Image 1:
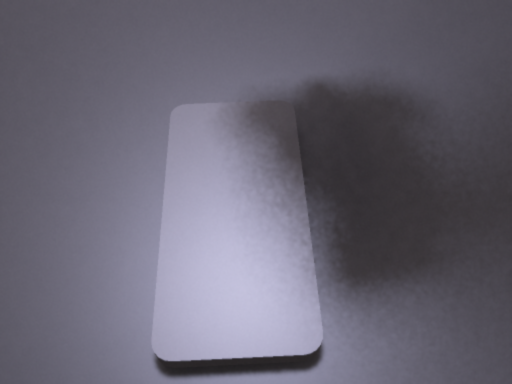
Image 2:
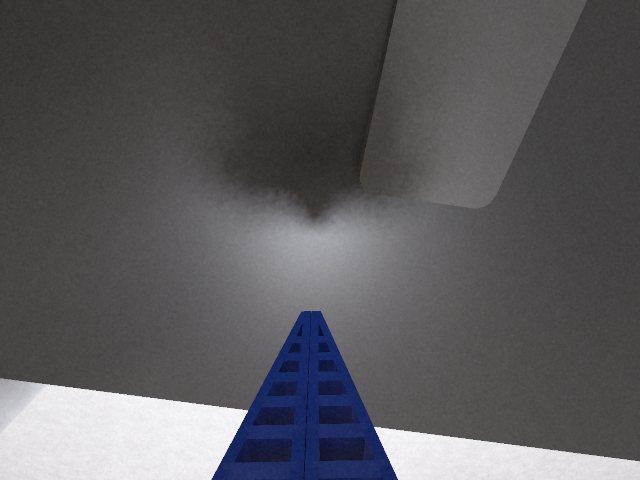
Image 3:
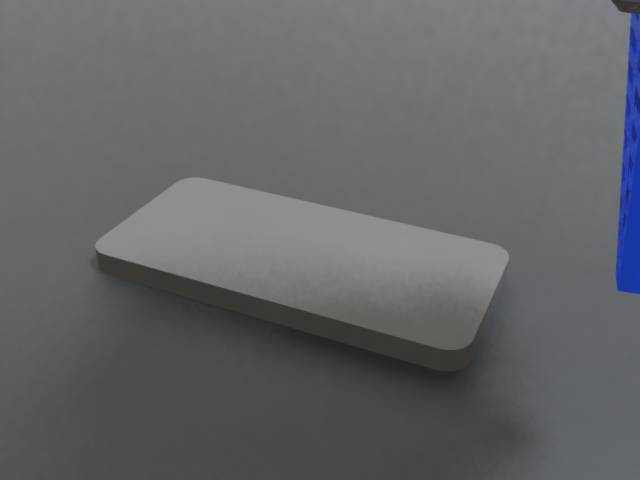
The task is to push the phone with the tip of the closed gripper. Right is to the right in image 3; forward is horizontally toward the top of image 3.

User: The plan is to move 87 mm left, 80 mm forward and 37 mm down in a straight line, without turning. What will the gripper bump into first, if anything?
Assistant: Nothing
